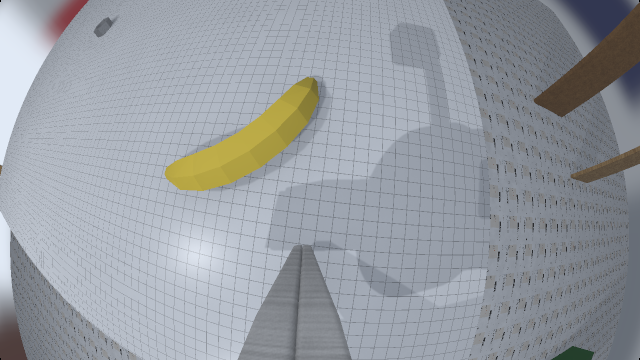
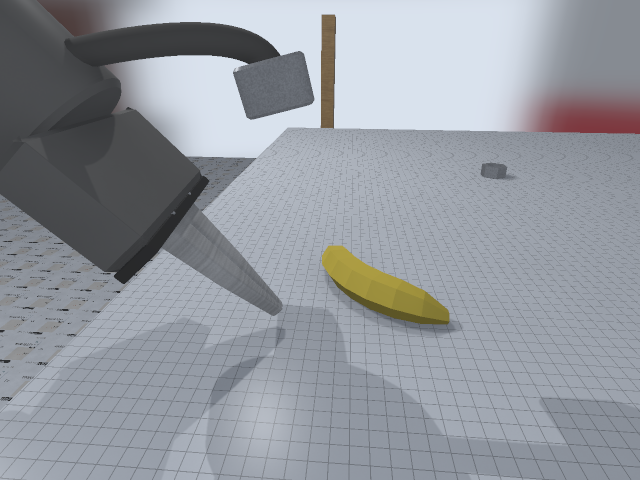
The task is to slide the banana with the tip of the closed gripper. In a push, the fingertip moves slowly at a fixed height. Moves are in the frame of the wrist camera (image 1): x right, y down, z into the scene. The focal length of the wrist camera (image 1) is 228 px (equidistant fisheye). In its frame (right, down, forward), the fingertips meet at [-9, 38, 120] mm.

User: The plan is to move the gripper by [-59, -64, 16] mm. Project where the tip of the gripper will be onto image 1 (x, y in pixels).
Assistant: [214, 139]

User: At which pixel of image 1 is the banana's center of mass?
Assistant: [245, 142]

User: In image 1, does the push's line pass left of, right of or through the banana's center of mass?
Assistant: Left of it

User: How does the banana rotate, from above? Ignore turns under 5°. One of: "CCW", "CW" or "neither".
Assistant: CW
